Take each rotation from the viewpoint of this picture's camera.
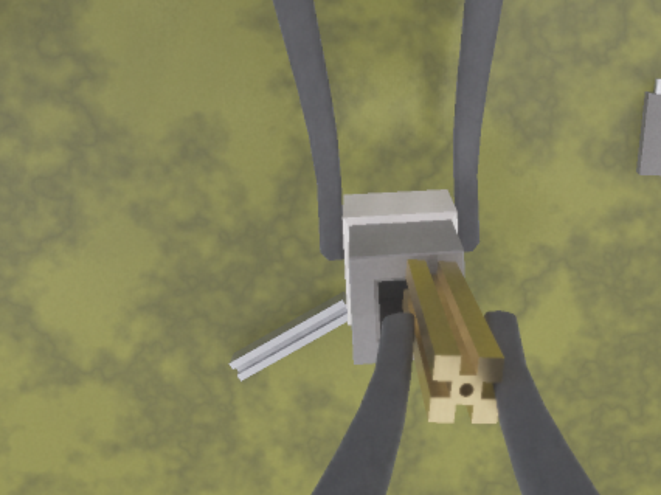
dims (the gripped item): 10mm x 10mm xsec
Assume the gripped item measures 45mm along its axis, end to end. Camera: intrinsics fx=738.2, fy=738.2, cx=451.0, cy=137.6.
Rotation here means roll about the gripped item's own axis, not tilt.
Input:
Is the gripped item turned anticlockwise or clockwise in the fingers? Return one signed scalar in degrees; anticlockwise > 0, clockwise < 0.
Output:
-7
